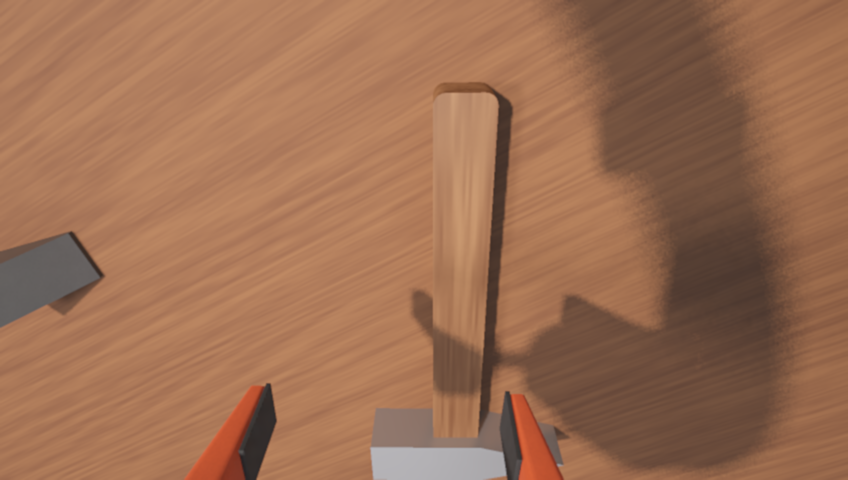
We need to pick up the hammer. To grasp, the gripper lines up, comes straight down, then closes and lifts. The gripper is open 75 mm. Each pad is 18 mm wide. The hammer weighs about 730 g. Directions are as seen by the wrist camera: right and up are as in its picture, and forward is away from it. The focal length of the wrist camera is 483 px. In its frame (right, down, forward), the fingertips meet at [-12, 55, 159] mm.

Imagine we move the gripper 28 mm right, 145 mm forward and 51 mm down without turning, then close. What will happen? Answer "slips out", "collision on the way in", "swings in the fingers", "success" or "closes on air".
success
